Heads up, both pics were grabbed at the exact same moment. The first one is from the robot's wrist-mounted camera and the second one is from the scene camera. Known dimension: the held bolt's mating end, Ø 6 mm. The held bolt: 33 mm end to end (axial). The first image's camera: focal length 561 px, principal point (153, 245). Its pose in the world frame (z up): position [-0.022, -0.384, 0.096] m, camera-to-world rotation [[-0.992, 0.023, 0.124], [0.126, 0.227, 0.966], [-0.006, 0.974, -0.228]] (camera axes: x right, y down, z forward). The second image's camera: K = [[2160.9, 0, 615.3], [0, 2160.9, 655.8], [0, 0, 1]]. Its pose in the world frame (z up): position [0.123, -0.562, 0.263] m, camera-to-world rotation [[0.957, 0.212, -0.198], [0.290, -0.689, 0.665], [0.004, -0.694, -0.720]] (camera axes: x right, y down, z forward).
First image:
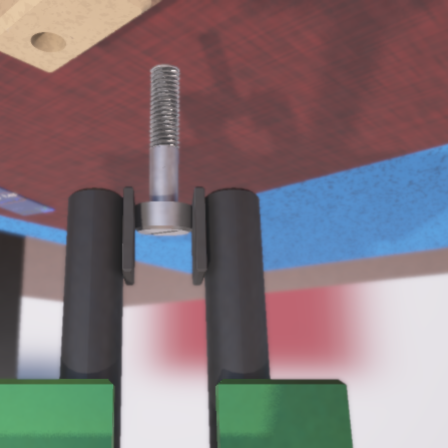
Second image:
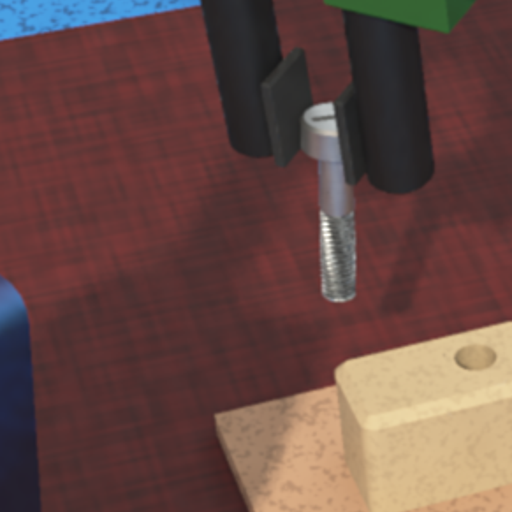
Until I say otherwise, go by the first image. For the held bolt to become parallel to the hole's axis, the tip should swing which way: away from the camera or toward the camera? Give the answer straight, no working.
away
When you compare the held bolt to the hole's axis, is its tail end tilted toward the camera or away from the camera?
away
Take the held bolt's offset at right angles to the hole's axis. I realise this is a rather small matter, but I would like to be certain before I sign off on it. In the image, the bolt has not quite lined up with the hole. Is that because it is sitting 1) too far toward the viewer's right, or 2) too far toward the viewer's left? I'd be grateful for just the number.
1
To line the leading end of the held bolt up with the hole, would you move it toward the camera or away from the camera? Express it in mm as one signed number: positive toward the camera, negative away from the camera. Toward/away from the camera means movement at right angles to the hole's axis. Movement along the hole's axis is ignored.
-5
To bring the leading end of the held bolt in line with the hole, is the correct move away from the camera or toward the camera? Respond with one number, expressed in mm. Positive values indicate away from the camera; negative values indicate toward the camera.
5
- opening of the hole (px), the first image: (48, 42)
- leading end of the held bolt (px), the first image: (165, 69)
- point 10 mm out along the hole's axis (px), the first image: (46, 85)
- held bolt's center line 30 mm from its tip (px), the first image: (163, 215)
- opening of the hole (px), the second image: (475, 357)
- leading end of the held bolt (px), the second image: (339, 293)
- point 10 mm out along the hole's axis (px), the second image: (473, 311)
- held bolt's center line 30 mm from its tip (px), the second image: (335, 136)
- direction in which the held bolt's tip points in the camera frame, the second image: [-0.06, 0.77, 0.64]
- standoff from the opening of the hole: 8 mm
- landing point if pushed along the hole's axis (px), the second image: (343, 330)
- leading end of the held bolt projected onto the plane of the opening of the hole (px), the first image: (165, 34)
